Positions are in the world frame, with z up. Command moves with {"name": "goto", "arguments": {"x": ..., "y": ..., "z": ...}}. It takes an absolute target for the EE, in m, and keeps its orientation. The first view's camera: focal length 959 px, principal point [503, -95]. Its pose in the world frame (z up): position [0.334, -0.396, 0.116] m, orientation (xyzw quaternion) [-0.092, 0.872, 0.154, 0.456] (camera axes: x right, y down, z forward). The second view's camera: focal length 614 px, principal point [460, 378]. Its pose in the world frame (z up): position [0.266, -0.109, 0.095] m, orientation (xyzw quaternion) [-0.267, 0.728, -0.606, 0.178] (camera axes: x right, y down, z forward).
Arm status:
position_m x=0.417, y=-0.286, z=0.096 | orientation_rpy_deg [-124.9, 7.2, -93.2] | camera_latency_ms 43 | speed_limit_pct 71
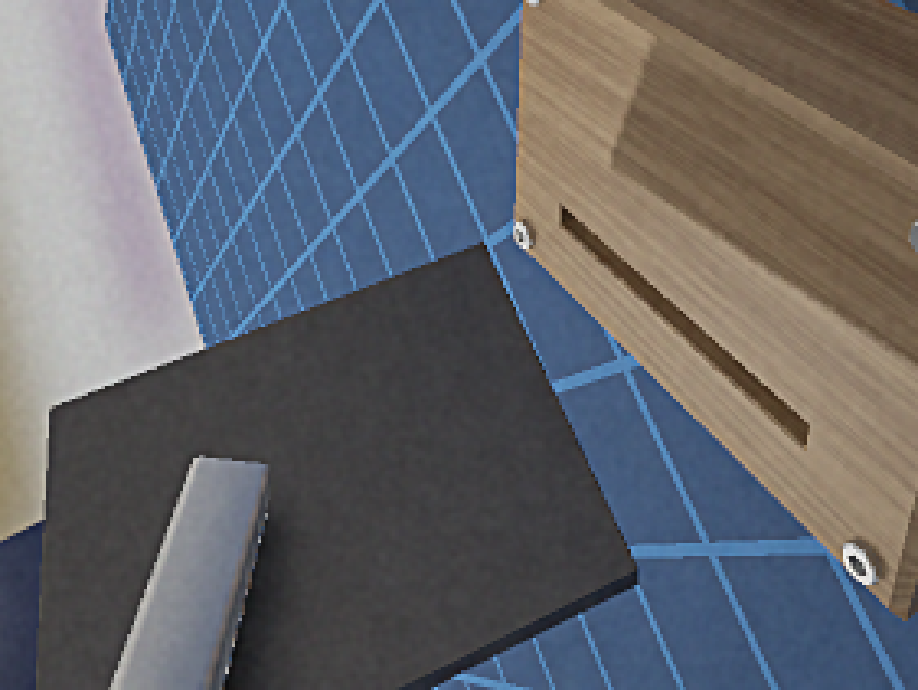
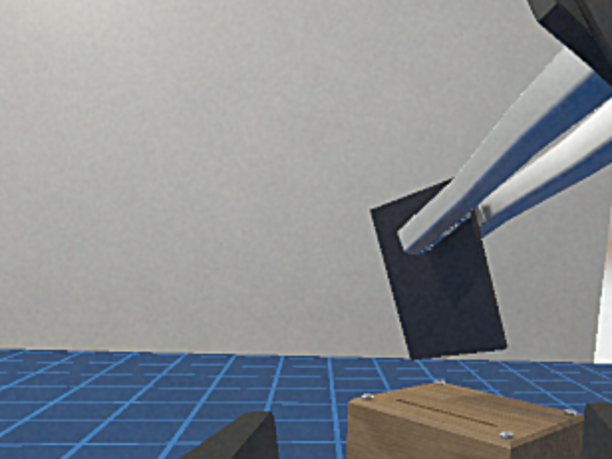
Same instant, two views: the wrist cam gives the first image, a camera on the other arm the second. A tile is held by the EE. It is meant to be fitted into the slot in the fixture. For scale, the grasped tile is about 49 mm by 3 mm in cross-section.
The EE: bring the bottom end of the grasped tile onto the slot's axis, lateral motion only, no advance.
{"name": "goto", "arguments": {"x": 0.419, "y": -0.284, "z": 0.096}}
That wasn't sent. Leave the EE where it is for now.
{"name": "goto", "arguments": {"x": 0.417, "y": -0.286, "z": 0.096}}
